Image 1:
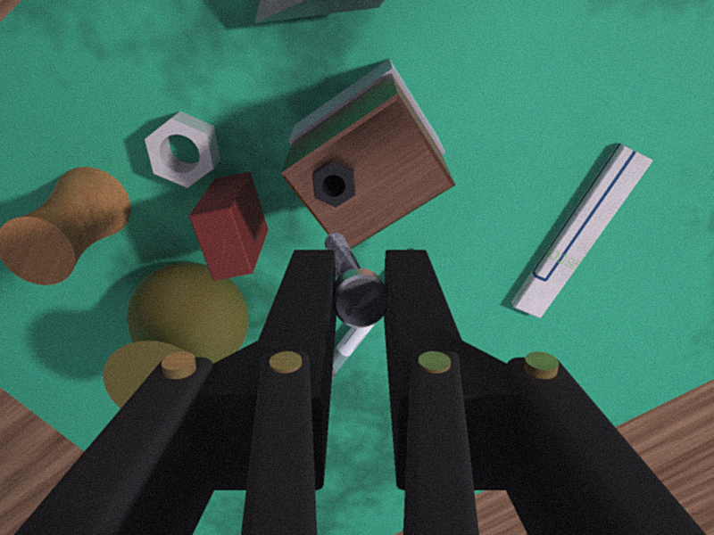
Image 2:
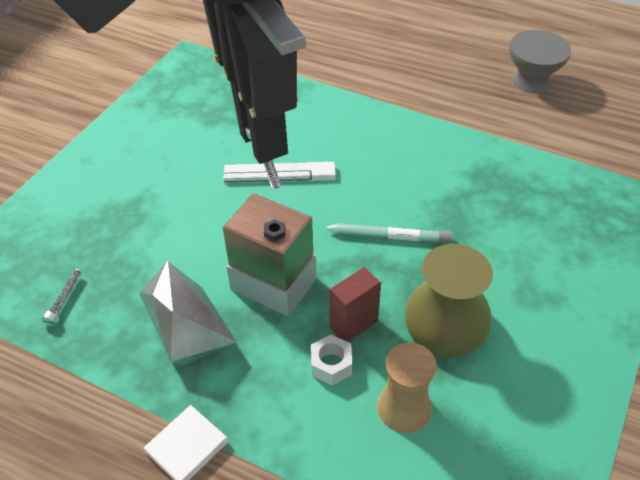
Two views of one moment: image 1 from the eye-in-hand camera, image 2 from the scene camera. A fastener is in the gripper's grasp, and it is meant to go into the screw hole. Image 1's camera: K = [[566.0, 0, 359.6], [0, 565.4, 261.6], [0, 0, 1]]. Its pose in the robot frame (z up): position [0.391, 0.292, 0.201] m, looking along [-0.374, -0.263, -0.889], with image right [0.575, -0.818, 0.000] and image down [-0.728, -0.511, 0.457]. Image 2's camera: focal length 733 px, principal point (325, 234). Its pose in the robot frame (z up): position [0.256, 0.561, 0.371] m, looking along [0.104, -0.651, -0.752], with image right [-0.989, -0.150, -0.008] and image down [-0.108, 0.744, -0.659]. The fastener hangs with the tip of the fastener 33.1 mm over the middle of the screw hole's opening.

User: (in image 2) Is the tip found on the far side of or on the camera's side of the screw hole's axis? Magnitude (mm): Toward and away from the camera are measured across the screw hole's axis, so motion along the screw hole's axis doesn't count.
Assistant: 3.1 mm to the far side
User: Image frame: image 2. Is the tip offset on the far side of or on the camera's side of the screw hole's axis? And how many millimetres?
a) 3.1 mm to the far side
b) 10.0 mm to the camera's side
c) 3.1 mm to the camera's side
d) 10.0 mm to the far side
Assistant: a
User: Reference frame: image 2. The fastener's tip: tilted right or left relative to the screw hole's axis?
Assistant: Right
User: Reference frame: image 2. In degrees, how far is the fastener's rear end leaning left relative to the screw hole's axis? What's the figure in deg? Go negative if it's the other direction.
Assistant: 12
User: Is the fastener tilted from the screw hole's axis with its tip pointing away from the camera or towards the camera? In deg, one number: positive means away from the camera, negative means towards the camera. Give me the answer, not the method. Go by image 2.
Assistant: -6
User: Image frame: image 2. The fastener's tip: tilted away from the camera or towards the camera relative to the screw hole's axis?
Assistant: Towards
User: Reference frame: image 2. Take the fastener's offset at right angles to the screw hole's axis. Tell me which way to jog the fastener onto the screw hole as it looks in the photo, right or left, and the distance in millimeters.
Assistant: Left, 3.7 millimeters
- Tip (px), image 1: (335, 242)
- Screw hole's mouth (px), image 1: (333, 185)
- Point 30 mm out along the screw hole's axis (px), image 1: (329, 222)
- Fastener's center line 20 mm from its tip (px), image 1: (345, 265)
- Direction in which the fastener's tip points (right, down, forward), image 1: [-0.16, -0.30, 0.94]
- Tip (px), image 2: (276, 186)
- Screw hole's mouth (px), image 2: (274, 227)
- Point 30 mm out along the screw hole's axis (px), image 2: (271, 194)
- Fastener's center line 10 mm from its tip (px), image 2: (272, 173)
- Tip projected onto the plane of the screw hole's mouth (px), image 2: (279, 223)
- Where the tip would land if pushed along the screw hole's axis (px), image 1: (339, 199)
